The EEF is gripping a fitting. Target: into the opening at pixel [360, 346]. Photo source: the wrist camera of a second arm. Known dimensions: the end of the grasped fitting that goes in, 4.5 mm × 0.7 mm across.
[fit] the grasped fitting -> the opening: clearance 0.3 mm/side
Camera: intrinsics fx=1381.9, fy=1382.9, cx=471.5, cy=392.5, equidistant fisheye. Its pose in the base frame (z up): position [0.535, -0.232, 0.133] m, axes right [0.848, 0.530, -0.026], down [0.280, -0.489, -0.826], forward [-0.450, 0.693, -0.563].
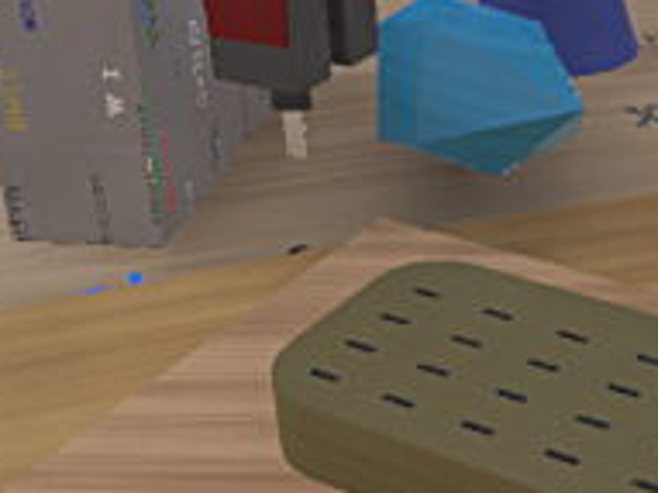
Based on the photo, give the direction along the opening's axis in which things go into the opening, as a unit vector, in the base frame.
[0.00, 0.00, -1.00]

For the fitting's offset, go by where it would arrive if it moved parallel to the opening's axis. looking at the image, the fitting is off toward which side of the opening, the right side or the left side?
the left side

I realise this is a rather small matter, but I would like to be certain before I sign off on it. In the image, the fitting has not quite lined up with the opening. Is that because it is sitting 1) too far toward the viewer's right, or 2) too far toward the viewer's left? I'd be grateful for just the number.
2

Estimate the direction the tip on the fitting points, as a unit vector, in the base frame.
[0.08, -0.03, -1.00]

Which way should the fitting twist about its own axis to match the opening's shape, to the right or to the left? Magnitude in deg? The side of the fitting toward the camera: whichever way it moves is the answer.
Hard to tell from this view: probably between 33° left and 17° right. I'd look again from closer, or from another side.

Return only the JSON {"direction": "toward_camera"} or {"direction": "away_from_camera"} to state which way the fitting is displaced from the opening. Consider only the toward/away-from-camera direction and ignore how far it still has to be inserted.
{"direction": "away_from_camera"}

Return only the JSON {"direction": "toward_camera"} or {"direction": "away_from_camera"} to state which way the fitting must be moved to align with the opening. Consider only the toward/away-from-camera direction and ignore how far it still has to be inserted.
{"direction": "toward_camera"}

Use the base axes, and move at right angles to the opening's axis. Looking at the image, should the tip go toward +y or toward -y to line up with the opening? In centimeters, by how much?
-y, 3.2 cm

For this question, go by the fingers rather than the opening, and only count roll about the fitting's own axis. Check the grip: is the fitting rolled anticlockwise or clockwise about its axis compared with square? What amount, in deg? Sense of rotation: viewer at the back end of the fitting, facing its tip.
Unclear from this view: probably between 38° clockwise and 12° anticlockwise. I'd look again from closer, or from another side.

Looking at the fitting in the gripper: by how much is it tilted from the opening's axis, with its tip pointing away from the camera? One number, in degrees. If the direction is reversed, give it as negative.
-5

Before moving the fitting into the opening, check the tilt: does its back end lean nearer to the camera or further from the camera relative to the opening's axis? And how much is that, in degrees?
Further, 5°

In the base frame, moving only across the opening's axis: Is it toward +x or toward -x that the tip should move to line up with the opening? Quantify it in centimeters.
+x, 3.6 cm

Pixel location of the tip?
(298, 156)

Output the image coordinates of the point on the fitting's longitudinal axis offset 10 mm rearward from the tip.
(291, 102)

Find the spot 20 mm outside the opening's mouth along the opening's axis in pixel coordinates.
(351, 228)

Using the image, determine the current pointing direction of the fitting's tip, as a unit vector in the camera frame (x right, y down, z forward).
[0.08, 0.86, 0.50]

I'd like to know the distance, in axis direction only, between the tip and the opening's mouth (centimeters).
1.1 cm

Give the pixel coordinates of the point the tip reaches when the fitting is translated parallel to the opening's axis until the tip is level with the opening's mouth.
(303, 212)
